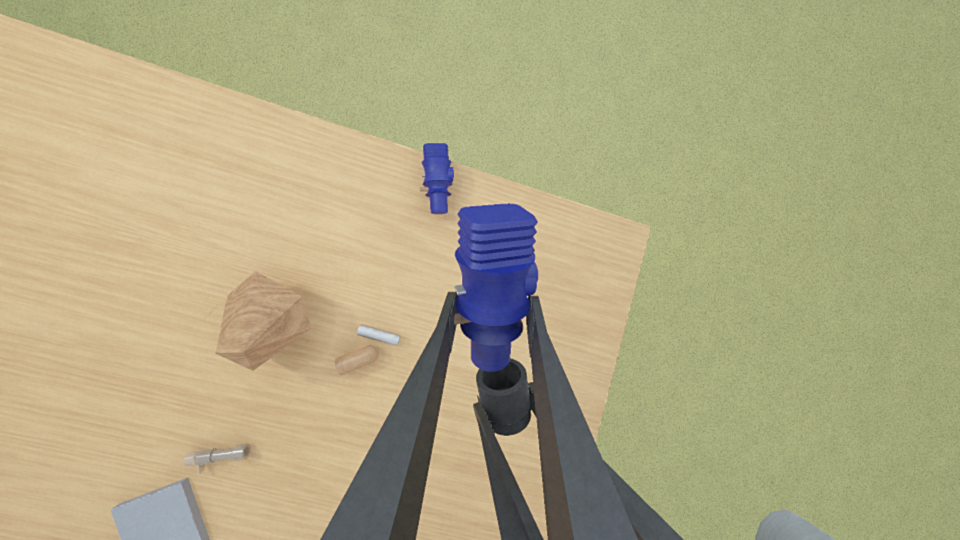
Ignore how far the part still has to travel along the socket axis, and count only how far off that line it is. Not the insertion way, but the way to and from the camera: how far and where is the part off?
1.2 mm too close to the camera
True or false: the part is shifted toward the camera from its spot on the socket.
True
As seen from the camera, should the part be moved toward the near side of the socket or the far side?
far
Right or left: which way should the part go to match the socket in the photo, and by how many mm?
Right, 3.8 mm
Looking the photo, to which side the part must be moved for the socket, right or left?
Right
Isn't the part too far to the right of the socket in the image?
No
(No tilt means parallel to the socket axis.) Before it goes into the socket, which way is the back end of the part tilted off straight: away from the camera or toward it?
The back end is tilted 1.6° toward the camera.
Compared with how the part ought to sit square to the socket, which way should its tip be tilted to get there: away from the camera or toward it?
Toward it
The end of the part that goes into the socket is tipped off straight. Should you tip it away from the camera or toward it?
toward
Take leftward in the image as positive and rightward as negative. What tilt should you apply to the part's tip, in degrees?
-9.4°
